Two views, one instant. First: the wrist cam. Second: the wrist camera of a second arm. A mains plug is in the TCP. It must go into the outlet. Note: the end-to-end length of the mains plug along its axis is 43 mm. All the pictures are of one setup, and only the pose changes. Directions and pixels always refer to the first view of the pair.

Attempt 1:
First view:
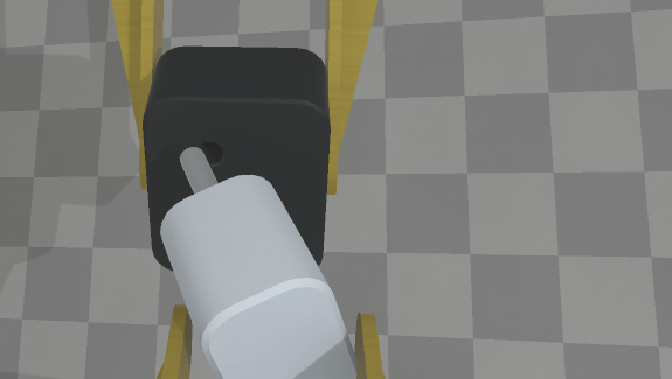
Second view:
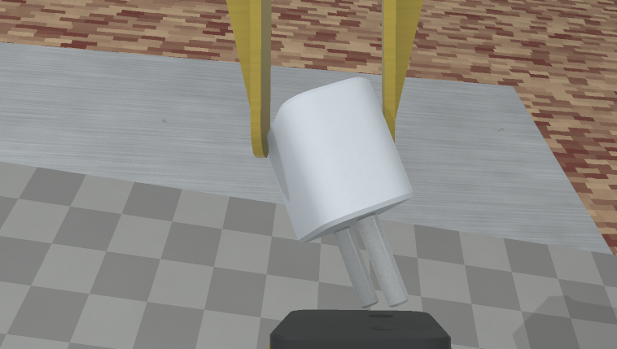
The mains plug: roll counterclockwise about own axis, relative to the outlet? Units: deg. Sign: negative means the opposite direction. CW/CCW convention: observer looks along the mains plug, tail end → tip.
+17

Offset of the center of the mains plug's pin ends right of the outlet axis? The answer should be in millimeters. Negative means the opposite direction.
-0.6

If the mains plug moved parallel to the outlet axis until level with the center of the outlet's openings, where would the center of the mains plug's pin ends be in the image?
(208, 179)

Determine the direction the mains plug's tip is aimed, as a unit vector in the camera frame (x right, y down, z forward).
[-0.27, -0.52, 0.81]

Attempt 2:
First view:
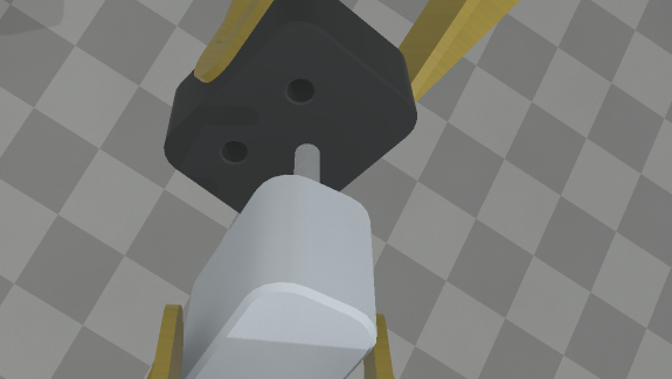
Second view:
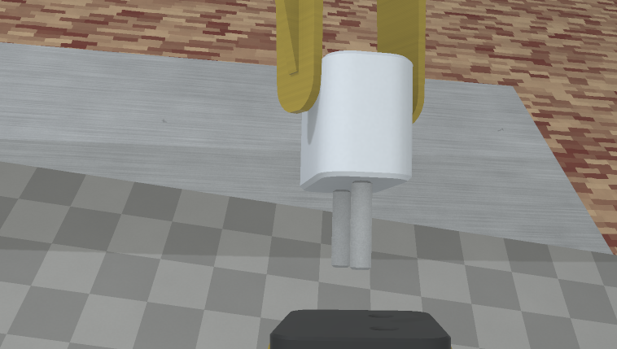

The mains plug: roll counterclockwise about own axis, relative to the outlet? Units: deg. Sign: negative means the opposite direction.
+14

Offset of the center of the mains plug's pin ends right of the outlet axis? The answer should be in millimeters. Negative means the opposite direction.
+3.3

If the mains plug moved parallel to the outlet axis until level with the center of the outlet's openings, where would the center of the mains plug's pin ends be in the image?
(282, 153)

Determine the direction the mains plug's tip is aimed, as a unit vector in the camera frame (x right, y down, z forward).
[0.13, -0.54, 0.83]

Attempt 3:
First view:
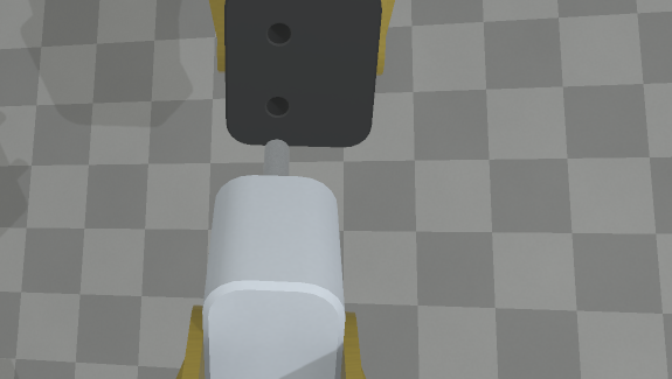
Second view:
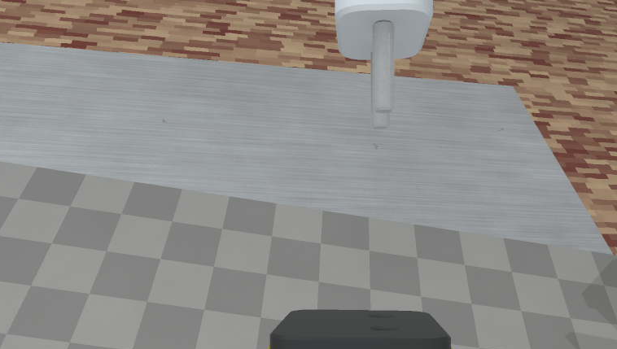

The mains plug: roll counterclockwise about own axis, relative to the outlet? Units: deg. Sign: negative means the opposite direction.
0

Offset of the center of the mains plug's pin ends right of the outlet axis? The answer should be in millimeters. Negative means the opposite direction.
0.0

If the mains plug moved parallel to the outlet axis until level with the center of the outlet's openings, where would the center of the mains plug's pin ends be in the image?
(278, 71)

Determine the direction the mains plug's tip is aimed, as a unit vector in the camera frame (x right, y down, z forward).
[0.09, -0.53, 0.84]

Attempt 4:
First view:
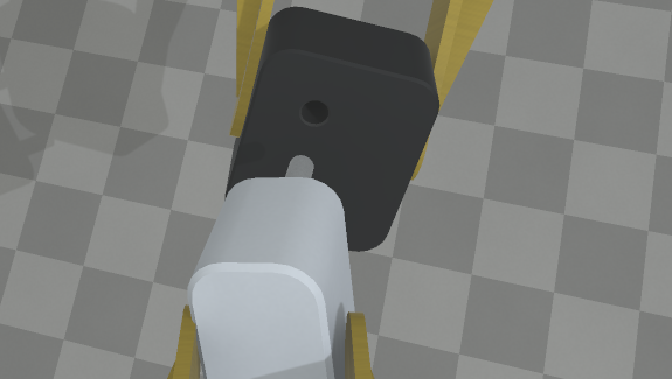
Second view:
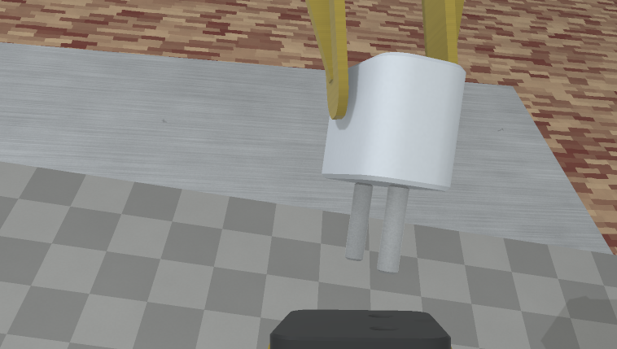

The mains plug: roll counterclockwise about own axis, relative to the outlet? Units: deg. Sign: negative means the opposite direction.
+22

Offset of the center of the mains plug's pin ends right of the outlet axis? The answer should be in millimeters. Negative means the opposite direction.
+1.7

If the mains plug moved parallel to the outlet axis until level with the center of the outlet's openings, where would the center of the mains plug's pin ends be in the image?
(309, 173)

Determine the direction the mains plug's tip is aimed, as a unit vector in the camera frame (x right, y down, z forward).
[0.26, -0.42, 0.87]
